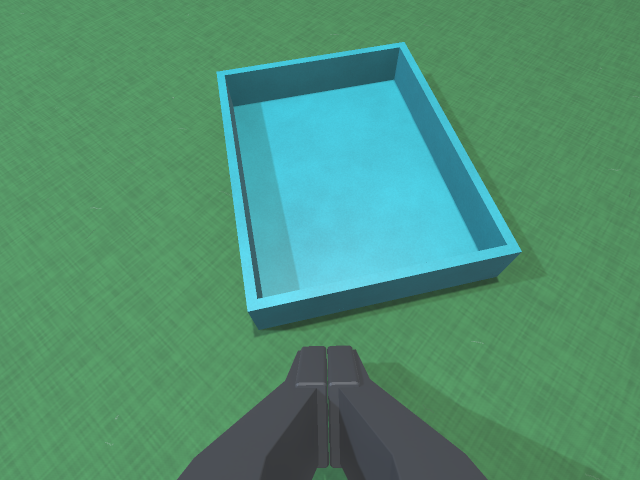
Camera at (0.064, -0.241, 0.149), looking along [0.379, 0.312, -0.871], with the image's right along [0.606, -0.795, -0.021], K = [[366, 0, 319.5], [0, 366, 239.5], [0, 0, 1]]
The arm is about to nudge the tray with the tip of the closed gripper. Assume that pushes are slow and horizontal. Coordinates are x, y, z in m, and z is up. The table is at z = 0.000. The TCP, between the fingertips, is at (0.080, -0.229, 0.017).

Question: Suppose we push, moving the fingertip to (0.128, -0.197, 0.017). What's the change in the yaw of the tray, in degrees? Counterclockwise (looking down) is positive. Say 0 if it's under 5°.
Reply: 0
